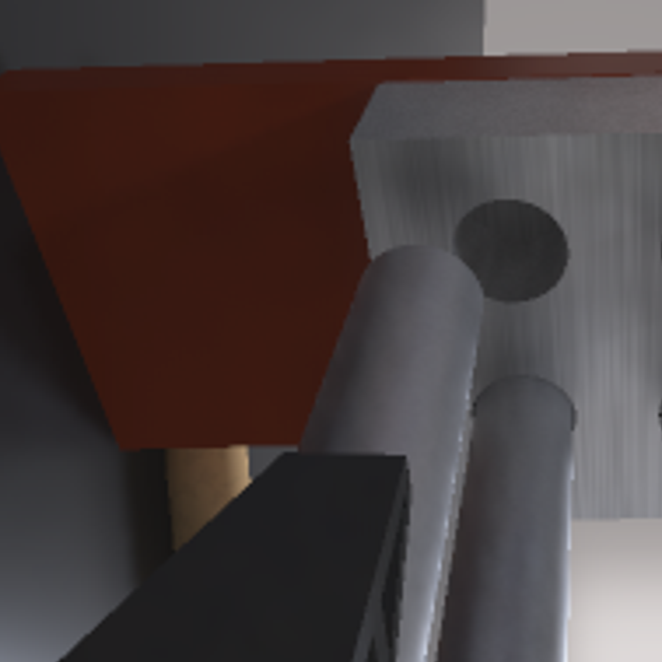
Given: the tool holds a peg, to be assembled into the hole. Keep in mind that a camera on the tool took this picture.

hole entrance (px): [509, 252]
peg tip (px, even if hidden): [422, 296]
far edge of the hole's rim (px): [498, 301]
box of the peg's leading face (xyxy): [366, 247, 477, 341]
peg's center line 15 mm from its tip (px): [399, 383]
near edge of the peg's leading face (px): [430, 248]
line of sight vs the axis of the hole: 29°
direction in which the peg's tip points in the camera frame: [0.00, -0.58, 0.81]
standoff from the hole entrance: 12.6 mm
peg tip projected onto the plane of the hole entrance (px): [438, 237]
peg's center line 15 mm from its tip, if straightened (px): [398, 383]
